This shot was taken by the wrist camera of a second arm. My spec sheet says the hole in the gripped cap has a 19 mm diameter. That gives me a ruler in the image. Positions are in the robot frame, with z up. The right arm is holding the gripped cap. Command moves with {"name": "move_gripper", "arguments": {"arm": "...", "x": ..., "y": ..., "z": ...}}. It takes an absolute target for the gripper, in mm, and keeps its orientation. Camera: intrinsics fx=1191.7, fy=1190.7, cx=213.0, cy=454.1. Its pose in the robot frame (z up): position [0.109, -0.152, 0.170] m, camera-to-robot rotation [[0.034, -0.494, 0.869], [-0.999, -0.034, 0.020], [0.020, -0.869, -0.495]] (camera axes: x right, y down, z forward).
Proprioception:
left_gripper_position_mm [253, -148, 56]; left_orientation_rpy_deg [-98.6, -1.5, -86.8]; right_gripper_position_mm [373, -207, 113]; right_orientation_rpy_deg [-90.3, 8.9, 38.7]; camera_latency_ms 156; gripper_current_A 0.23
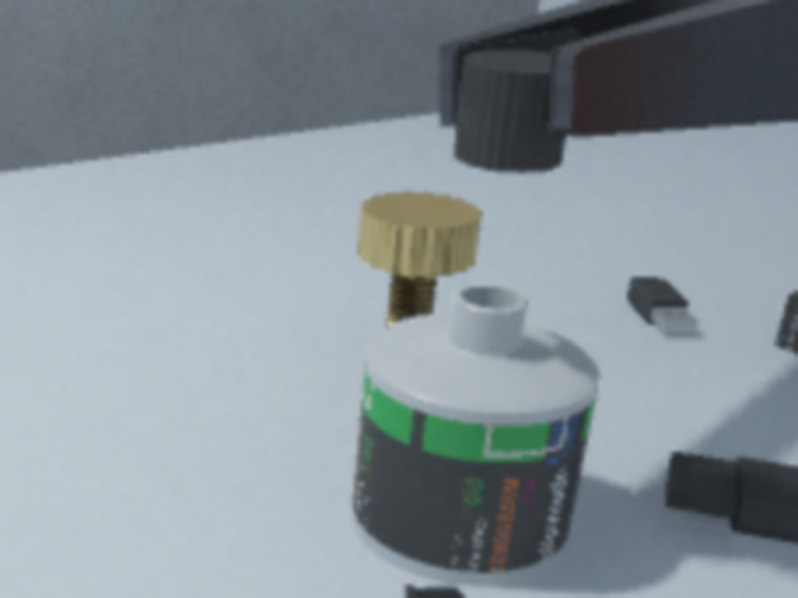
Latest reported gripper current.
0.23 A
